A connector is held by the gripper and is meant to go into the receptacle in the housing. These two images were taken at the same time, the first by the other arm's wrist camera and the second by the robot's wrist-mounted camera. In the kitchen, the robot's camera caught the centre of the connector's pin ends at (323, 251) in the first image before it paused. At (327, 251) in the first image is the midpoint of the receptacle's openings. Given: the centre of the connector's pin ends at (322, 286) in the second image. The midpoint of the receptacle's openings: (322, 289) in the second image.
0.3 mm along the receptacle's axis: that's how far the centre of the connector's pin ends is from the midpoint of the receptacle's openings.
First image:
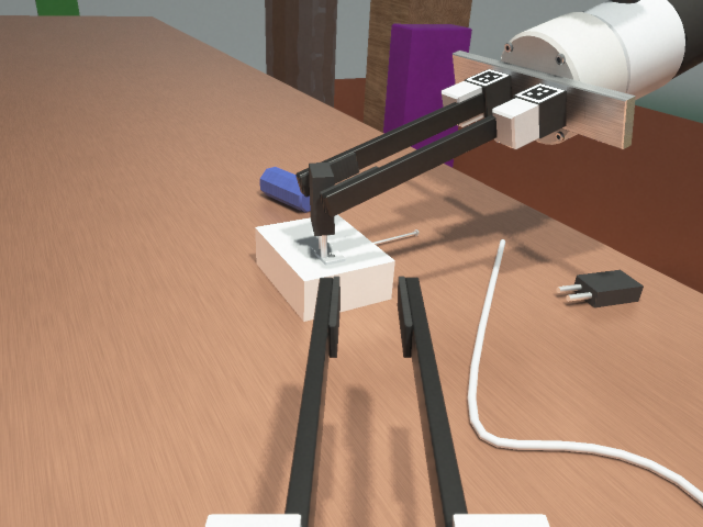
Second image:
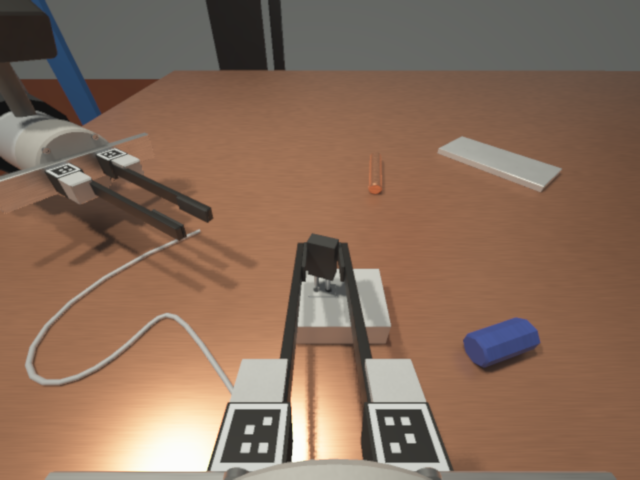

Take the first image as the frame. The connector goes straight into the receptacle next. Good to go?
No. Swing the connector's top 3° right, pivoting on its tip. Turn it 20° counterclockwise, as seen from its top. Shift the connector 2 mm right and 1 mm away from the camera. Then guide it straight in.
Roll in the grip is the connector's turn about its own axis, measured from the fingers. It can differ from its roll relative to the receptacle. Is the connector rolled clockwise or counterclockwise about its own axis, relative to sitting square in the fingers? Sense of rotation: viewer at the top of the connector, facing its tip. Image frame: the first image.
Clockwise
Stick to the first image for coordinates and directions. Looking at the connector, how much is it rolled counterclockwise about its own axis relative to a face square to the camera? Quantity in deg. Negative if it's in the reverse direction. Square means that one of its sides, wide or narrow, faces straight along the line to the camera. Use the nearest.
6
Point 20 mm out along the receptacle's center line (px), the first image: (328, 211)
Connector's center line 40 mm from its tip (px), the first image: (321, 169)
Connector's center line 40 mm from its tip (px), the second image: (322, 240)
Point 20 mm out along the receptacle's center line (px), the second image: (323, 269)
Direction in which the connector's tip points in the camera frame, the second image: [0.00, 0.78, 0.63]
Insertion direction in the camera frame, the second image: [0.00, 0.74, 0.67]
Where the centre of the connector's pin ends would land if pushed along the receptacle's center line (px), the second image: (322, 286)
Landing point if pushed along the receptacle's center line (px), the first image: (322, 252)
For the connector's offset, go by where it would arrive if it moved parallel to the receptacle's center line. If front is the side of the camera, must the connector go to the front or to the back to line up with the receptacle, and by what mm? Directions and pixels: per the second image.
To the front, 2 mm.
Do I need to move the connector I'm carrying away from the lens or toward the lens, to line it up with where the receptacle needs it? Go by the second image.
I need to move it toward the lens.
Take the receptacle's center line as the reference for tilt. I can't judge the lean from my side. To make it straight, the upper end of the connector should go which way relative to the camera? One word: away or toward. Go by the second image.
toward
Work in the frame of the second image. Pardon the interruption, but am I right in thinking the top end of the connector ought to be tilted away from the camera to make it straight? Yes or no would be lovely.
No
